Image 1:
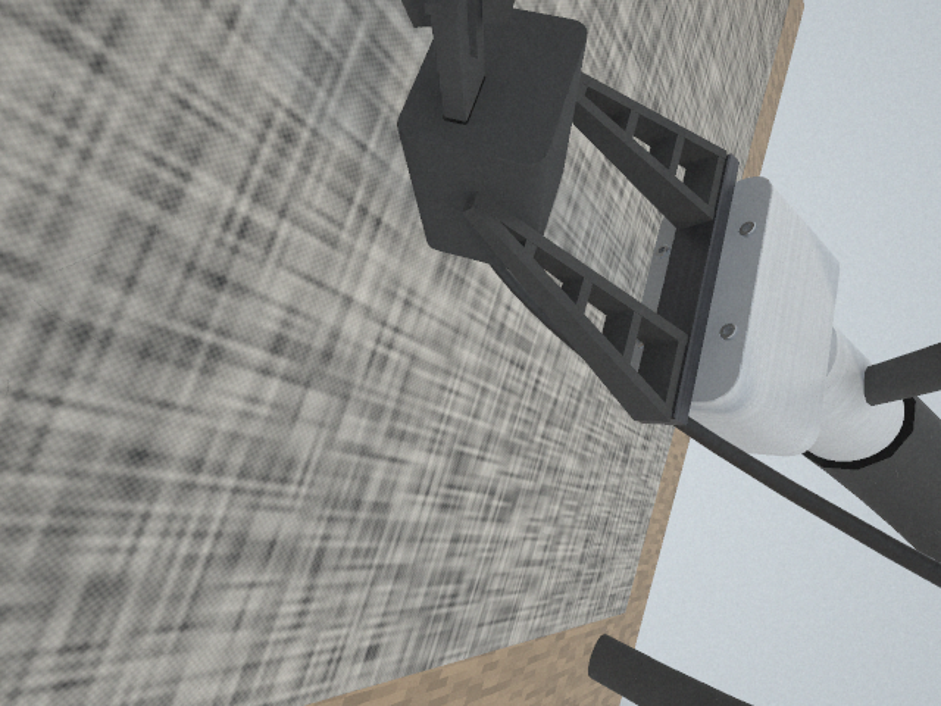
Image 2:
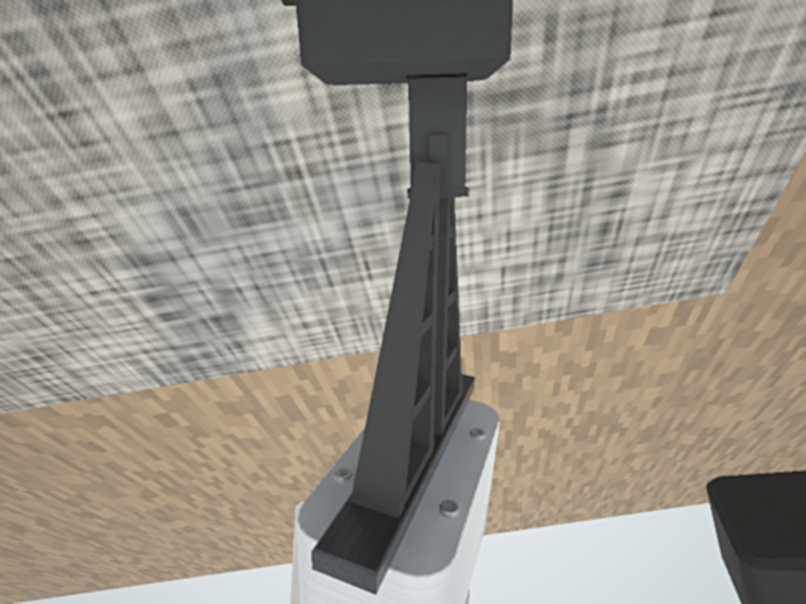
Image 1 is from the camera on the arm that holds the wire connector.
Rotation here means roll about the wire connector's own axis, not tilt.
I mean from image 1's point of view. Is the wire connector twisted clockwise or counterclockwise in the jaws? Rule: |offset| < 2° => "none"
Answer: clockwise
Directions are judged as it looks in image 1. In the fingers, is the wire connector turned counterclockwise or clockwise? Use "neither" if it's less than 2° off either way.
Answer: clockwise
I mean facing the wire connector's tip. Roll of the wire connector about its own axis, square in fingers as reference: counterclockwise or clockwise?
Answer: counterclockwise
